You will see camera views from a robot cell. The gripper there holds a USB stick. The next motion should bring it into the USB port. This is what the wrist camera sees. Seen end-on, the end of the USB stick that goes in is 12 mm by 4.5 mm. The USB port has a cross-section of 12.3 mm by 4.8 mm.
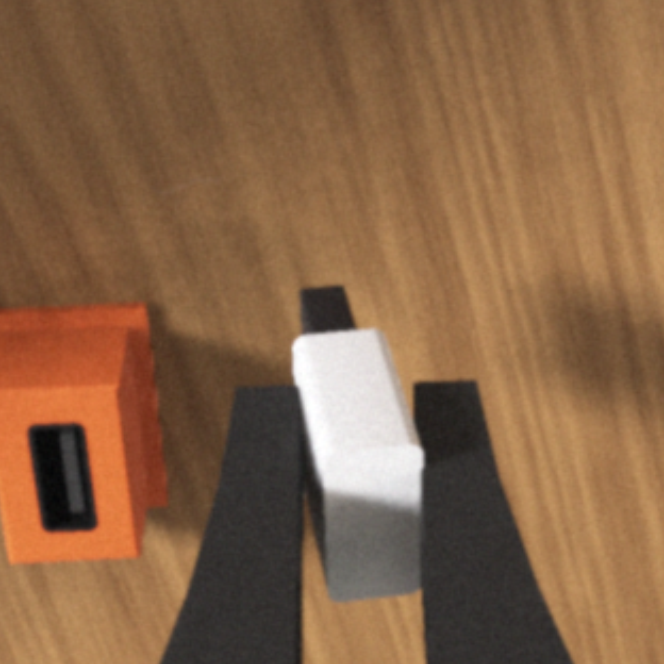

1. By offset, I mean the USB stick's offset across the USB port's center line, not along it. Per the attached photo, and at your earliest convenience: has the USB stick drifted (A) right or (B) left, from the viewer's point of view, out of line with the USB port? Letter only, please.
A

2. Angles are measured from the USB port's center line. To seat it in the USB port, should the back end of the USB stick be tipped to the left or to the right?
left

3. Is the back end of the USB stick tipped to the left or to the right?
right

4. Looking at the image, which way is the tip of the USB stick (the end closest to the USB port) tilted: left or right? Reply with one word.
left

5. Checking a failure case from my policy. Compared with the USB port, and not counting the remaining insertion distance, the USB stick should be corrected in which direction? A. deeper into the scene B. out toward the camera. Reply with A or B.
A
